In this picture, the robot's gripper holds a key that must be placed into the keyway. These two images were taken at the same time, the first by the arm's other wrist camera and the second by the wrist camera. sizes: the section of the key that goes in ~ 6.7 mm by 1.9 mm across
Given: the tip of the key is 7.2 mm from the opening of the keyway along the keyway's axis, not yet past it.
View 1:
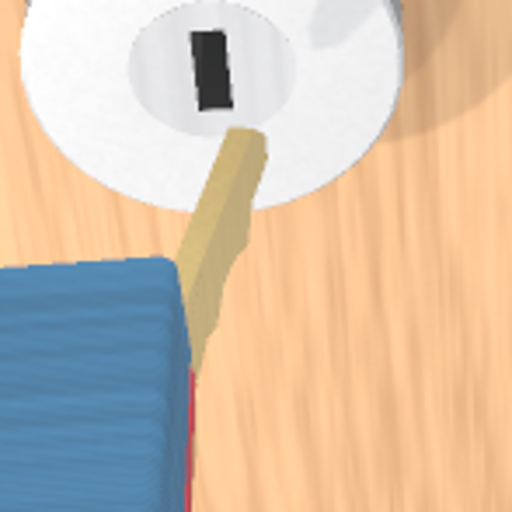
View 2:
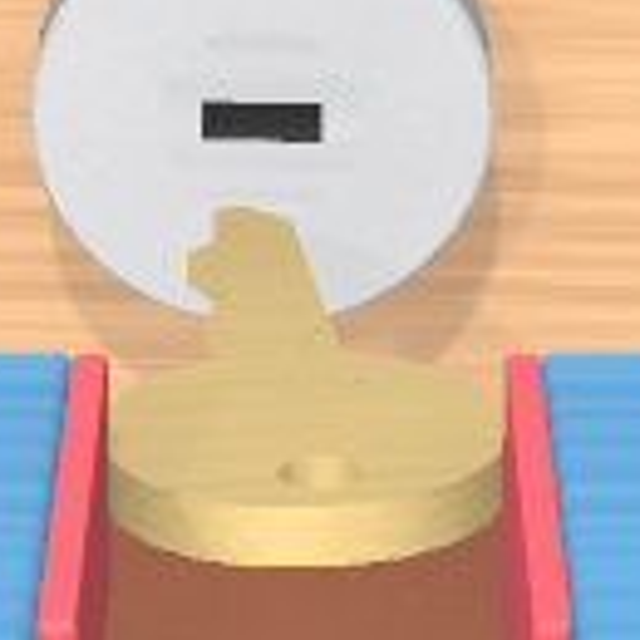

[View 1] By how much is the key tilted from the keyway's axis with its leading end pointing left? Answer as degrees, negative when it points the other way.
-11
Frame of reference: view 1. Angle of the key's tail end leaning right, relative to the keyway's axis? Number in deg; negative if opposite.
-11
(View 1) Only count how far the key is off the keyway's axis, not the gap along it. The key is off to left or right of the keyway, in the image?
Right
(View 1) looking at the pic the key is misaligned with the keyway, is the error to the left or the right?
to the right
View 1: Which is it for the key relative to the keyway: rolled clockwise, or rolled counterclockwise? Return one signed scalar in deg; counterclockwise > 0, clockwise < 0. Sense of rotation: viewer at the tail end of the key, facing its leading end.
1
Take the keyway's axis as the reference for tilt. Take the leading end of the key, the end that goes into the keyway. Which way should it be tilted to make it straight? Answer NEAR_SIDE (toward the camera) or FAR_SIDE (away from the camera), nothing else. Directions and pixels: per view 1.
NEAR_SIDE
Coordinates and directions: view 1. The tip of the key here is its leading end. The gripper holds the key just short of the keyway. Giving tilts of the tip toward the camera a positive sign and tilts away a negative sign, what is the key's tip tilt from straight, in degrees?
-6°
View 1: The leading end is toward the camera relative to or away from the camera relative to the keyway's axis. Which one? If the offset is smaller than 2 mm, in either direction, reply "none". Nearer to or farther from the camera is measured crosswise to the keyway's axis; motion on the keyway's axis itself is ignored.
none
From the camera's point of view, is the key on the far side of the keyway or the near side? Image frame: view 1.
The far side
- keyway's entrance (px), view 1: (211, 70)
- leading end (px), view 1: (254, 145)
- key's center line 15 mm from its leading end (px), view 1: (209, 261)
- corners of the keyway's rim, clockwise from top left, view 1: (189, 31), (224, 29), (233, 108), (198, 110)
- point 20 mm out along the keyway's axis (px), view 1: (205, 245)
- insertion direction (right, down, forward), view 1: [0.03, -0.62, 0.78]
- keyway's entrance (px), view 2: (262, 121)
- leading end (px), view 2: (230, 222)
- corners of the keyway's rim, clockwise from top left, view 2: (202, 101), (323, 103), (322, 142), (201, 139)
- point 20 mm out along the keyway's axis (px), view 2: (256, 285)
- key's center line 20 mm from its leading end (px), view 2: (267, 338)
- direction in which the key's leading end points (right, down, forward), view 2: [-0.15, -0.11, 0.98]
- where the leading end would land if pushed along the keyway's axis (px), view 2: (233, 166)
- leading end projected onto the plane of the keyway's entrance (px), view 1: (254, 86)
